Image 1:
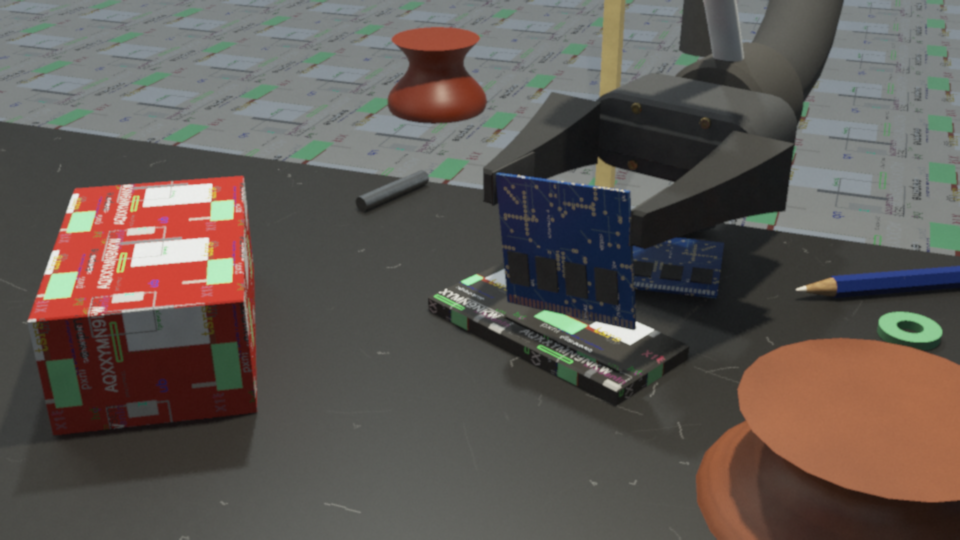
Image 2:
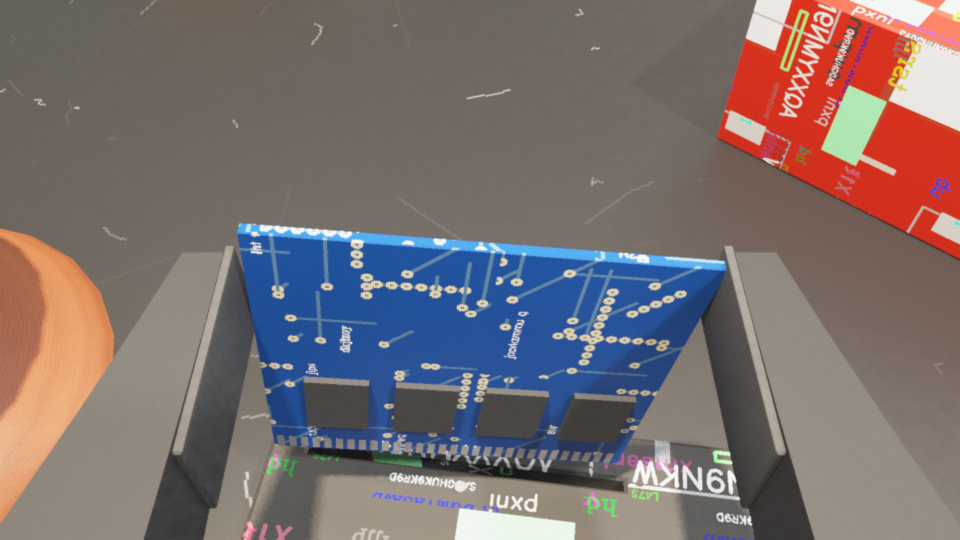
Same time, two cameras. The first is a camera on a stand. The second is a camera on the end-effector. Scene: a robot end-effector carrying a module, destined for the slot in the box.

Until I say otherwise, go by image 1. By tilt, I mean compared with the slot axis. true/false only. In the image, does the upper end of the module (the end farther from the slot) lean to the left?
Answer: true
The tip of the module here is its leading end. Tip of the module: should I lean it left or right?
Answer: Left.
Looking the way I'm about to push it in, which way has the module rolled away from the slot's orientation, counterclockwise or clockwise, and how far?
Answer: Counterclockwise, 8°.
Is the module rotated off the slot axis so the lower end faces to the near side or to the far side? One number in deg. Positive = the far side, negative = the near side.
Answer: -4
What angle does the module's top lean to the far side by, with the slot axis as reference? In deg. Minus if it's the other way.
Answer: 4
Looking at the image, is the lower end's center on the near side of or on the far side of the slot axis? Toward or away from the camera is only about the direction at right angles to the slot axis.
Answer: far side
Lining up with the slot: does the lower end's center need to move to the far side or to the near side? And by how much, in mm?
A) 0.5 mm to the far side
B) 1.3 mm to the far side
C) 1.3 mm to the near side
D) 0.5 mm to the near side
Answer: C
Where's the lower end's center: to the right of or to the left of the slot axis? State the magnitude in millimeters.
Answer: right, 3.6 mm
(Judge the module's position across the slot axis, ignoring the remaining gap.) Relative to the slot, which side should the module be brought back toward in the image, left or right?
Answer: Left
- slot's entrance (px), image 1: (559, 342)
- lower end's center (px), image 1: (569, 315)
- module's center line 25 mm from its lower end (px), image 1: (565, 258)
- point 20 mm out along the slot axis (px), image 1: (561, 299)
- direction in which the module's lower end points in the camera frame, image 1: [0.09, 0.92, 0.38]
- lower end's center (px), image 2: (448, 450)
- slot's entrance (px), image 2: (463, 465)
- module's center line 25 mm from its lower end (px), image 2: (463, 379)
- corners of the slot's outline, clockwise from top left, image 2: (312, 442), (621, 479), (621, 490), (309, 452)
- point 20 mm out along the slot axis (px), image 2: (461, 414)
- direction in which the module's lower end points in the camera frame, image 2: [-0.12, 0.62, 0.78]
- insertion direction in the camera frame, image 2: [0.01, 0.63, 0.77]
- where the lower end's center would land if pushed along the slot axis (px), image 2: (451, 480)
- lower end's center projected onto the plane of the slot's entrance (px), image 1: (568, 341)
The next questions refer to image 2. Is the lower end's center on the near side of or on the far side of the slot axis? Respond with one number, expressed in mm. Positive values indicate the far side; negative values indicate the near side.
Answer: -2.8
